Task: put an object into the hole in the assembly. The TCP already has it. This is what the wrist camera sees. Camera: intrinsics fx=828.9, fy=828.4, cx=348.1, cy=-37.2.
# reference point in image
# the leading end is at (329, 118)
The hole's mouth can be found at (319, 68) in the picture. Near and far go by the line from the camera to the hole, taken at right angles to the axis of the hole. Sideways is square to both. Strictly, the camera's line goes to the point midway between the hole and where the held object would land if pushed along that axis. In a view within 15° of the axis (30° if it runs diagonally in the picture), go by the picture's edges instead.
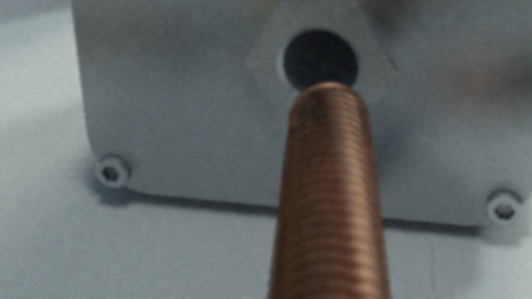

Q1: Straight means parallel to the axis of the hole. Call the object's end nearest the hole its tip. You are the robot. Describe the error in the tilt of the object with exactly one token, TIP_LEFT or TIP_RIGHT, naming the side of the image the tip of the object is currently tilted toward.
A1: TIP_LEFT
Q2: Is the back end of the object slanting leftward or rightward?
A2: It slants rightward.
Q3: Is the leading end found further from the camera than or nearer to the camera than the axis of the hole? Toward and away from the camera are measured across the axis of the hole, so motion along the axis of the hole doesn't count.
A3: nearer
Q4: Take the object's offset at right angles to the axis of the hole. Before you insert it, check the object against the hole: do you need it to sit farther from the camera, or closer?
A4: Farther
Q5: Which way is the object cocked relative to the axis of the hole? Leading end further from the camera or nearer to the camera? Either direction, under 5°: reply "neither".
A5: further
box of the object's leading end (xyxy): [289, 81, 368, 155]
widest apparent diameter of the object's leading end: 79 px
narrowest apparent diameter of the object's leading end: 73 px
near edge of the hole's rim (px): (334, 36)
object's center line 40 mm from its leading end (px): (329, 286)
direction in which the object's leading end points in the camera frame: [-0.02, -0.23, 0.97]
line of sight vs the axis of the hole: 28°
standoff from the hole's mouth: 19 mm
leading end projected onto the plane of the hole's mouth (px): (353, 65)
